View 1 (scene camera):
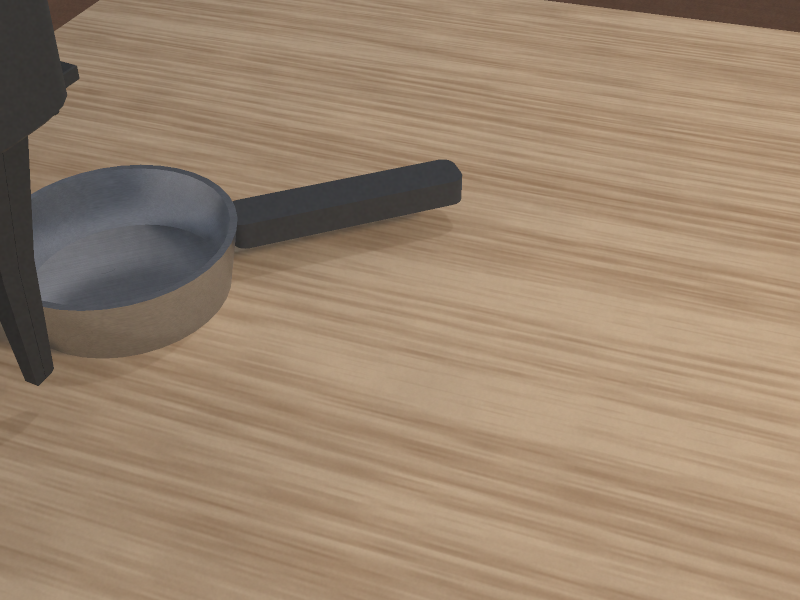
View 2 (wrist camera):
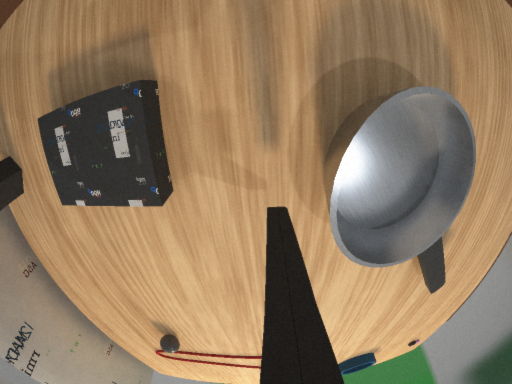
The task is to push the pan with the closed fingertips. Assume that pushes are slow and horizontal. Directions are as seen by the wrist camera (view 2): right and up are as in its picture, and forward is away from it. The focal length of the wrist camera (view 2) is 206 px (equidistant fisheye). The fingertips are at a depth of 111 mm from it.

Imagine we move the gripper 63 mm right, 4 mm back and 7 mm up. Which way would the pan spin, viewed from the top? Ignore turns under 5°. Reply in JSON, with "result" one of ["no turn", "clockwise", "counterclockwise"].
{"result": "no turn"}

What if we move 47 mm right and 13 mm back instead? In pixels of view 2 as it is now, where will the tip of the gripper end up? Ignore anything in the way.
[366, 210]
